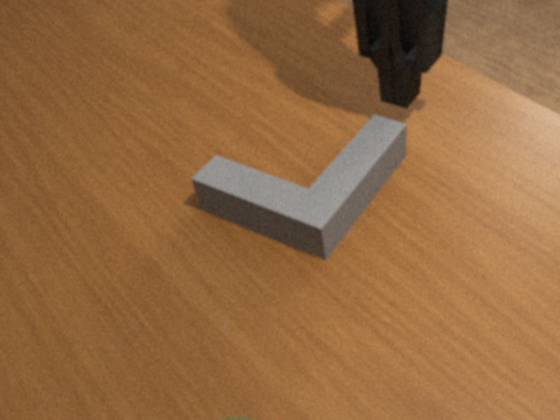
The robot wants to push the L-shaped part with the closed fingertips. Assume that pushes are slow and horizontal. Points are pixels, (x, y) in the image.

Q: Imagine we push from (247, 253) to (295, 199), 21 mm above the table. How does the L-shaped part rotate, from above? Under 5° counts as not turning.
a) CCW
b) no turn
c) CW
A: b
